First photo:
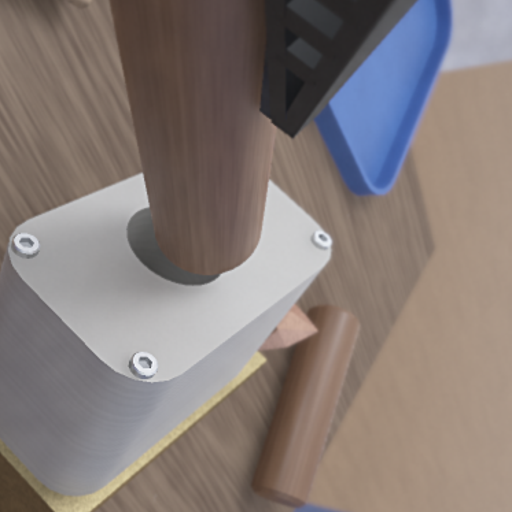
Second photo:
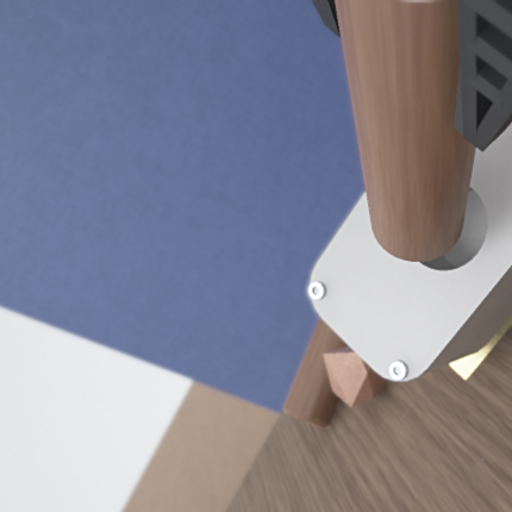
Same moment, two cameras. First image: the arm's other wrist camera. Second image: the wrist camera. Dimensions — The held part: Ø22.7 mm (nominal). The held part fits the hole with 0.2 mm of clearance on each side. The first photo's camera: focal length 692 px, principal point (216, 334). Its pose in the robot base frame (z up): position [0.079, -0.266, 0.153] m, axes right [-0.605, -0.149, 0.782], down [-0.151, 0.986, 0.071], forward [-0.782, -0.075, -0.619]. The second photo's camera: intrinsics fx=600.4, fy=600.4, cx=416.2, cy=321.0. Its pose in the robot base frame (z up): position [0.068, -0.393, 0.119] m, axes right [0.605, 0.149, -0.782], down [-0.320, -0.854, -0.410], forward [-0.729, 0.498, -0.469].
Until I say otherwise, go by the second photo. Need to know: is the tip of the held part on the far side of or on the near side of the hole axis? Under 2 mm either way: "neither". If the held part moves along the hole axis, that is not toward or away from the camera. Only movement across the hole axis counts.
Far side

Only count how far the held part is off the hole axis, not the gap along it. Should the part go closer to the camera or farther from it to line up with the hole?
Closer
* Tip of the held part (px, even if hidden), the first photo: (208, 229)
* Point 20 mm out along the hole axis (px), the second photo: (411, 219)
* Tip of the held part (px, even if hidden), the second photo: (417, 222)
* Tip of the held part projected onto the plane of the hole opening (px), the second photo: (428, 224)
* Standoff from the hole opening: 7.0 mm
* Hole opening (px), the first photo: (177, 244)

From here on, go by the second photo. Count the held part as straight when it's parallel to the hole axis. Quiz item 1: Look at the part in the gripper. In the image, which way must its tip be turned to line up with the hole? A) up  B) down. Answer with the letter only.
A

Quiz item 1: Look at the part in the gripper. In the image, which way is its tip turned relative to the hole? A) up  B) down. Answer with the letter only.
B
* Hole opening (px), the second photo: (443, 225)
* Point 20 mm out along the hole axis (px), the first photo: (214, 176)

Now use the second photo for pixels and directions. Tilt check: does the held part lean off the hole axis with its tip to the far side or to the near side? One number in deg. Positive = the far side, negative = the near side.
19

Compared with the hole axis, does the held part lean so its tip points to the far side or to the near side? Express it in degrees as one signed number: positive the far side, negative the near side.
19
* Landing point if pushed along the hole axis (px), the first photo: (195, 251)
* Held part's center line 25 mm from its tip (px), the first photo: (206, 167)
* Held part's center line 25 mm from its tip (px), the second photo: (417, 167)

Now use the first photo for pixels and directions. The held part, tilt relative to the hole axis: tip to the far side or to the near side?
Far side

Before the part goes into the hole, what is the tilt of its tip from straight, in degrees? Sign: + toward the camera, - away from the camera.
-29°
